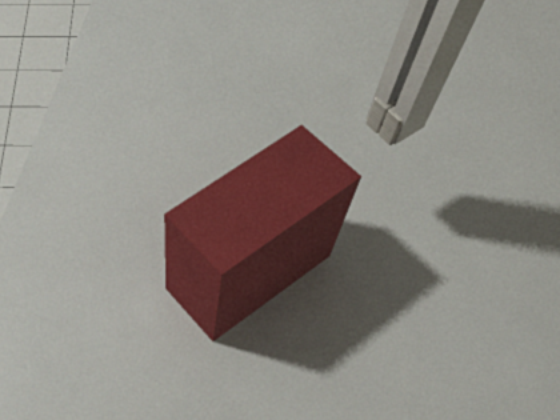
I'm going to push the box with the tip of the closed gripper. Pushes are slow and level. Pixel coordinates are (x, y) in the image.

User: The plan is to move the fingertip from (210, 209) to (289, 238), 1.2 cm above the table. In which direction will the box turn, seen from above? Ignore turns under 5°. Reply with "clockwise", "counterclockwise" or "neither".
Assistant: clockwise
